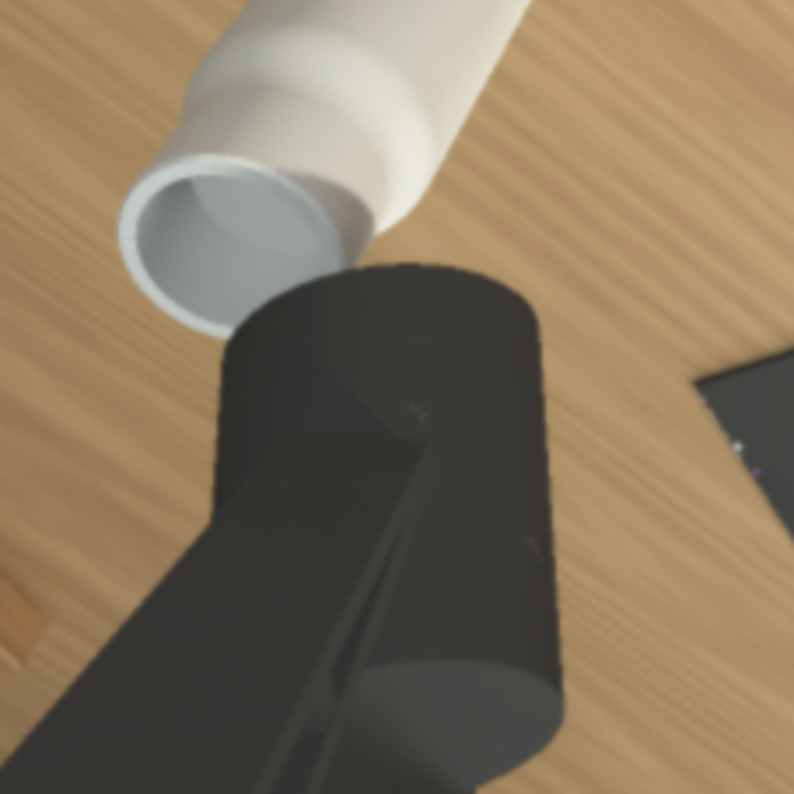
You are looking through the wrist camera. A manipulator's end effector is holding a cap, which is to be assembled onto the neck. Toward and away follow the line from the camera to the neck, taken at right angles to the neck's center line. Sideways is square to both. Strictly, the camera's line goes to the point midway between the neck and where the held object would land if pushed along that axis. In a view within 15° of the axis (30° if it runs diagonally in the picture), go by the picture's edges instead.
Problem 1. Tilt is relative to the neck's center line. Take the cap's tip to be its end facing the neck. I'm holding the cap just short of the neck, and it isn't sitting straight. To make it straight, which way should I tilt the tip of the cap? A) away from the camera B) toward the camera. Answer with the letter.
A
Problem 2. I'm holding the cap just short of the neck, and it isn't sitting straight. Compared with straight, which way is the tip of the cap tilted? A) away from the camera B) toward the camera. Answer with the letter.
B
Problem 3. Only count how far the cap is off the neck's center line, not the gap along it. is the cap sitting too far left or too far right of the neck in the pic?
too far right
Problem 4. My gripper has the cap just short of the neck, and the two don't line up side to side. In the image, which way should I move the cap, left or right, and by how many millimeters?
Left, 14.8 mm
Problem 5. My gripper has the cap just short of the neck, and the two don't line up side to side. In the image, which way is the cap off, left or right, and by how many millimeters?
Right, 14.8 mm
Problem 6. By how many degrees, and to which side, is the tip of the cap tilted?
25° to the left
